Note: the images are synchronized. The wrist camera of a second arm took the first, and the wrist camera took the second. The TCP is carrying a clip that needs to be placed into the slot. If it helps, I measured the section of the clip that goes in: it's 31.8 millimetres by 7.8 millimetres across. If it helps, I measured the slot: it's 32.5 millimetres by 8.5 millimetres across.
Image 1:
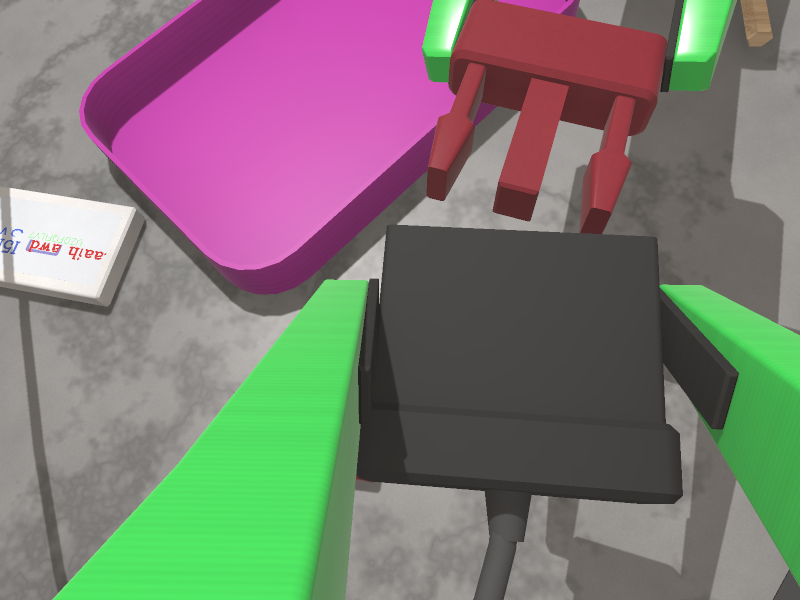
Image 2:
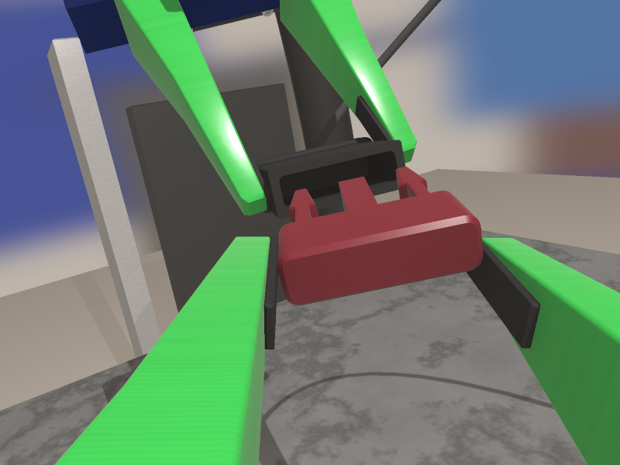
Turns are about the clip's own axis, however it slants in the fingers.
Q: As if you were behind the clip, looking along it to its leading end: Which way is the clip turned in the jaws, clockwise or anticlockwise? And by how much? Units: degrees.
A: Anticlockwise, 13.3 degrees
